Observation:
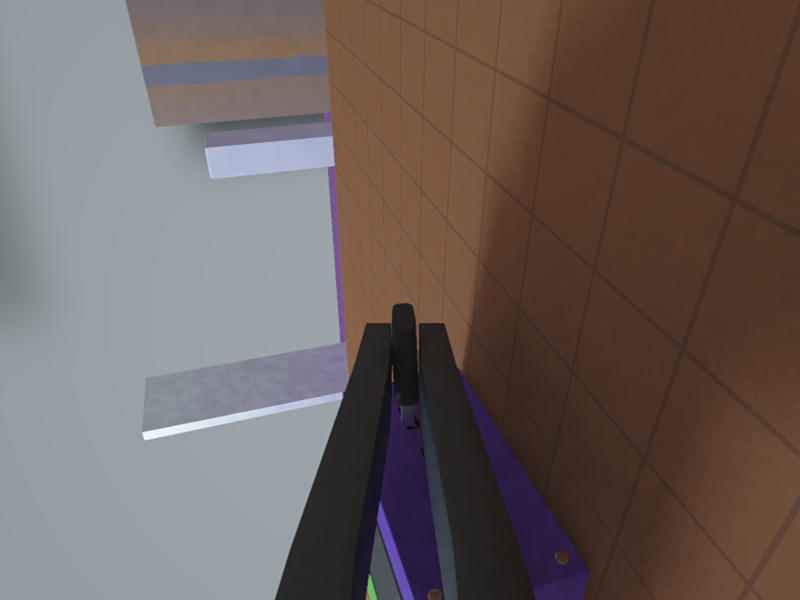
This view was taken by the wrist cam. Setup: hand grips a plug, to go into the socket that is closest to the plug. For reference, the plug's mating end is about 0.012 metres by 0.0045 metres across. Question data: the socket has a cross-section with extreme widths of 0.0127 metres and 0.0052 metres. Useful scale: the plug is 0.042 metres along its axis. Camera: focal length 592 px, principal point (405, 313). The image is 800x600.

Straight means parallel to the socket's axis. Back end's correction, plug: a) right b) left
a

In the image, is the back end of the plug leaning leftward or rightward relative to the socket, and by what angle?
Leftward, 2°

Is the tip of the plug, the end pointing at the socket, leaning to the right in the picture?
Yes

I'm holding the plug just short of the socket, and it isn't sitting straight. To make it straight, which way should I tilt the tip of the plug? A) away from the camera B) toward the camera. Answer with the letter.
B

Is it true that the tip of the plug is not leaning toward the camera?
Yes

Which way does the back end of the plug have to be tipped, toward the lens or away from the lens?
Away from the lens

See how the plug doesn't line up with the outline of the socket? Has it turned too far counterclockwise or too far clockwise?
clockwise

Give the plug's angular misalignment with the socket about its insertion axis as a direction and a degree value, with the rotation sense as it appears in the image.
clockwise 17 deg

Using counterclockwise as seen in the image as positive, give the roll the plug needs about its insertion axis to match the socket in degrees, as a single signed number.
17

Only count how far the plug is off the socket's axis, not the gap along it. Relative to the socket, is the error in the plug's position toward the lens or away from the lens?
Toward the lens
